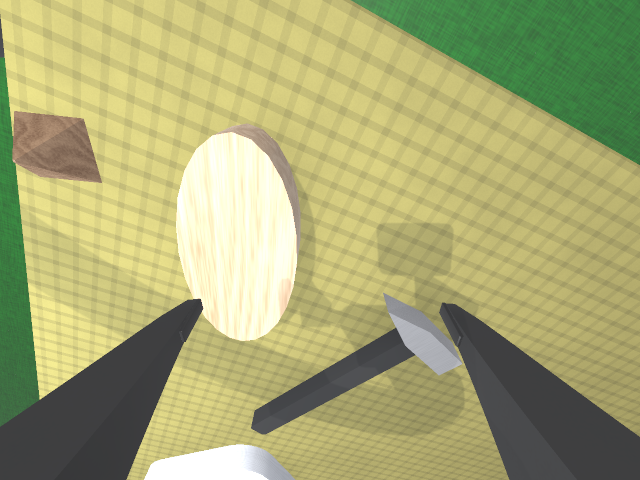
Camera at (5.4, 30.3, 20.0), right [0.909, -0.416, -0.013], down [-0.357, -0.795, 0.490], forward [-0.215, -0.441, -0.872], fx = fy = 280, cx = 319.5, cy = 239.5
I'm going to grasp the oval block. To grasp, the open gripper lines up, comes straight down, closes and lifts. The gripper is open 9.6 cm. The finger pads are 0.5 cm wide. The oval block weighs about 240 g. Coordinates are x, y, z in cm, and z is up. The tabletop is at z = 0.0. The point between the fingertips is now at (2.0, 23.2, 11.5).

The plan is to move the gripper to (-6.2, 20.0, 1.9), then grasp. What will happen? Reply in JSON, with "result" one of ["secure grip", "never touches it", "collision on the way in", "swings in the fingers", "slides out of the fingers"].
{"result": "secure grip"}

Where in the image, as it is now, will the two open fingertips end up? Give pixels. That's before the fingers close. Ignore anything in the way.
(187, 280) and (305, 282)

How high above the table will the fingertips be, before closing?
1.9 cm

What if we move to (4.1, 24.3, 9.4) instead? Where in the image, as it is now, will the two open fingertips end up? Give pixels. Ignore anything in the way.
(243, 238) and (465, 241)

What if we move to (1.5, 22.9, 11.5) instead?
(195, 312) and (428, 316)

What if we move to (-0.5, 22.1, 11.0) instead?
(174, 330) and (385, 333)

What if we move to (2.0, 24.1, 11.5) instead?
(188, 287) and (434, 291)

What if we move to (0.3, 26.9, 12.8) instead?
(73, 267) and (374, 271)

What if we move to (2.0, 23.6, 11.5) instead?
(196, 295) and (437, 299)

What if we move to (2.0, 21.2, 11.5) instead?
(229, 335) and (450, 338)

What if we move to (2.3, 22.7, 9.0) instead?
(233, 273) and (430, 276)
